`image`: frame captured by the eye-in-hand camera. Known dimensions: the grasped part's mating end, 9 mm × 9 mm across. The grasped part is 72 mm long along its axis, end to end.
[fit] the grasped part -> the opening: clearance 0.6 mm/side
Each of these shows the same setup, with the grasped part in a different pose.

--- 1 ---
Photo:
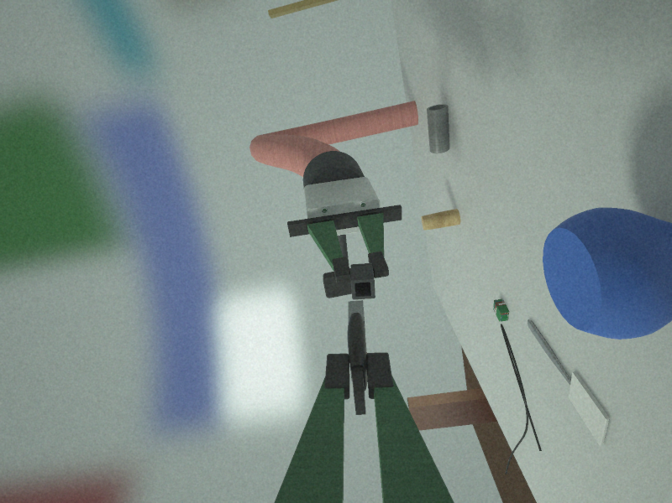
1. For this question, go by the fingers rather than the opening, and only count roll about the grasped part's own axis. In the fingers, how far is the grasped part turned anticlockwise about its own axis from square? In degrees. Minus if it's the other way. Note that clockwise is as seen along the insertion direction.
3
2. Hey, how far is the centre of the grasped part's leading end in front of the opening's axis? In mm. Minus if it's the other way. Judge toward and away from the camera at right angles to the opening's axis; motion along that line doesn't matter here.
0
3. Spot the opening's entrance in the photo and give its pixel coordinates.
(363, 289)

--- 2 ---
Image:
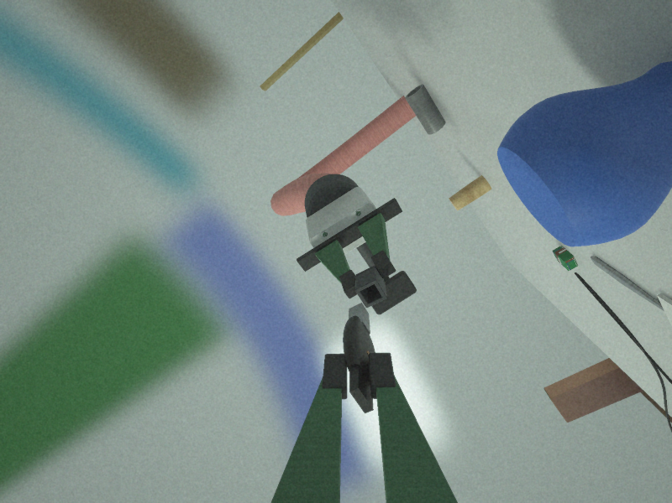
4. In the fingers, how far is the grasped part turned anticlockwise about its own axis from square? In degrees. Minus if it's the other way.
27
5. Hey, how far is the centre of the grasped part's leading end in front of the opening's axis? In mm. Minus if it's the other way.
-6
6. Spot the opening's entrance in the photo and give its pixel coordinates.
(371, 294)
